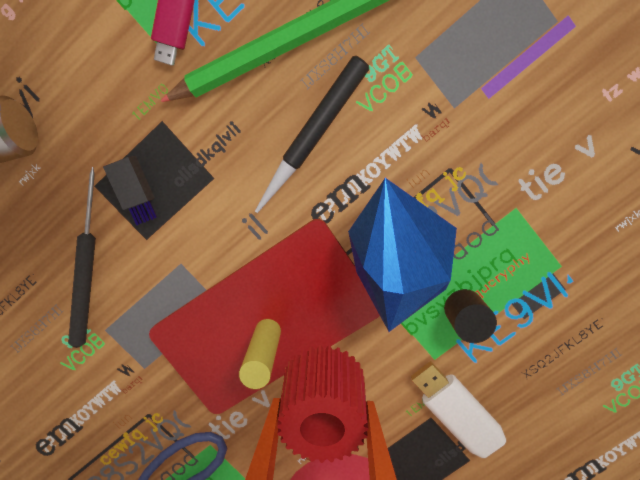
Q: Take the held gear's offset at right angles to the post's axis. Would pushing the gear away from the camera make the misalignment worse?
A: No
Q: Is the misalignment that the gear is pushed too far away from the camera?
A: No
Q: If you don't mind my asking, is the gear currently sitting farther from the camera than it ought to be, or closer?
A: closer
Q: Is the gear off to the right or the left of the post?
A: It's off to the right.
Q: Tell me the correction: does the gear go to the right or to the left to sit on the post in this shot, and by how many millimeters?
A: To the left, 24.9 millimeters
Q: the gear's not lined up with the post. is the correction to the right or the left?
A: to the left
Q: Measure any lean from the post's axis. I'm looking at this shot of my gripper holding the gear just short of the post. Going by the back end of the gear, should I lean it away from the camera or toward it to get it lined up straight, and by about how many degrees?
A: Toward the camera, 11°
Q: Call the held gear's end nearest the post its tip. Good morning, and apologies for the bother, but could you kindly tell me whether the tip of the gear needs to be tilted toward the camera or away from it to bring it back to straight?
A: Away
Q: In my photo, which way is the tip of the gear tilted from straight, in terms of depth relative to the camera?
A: Toward the camera
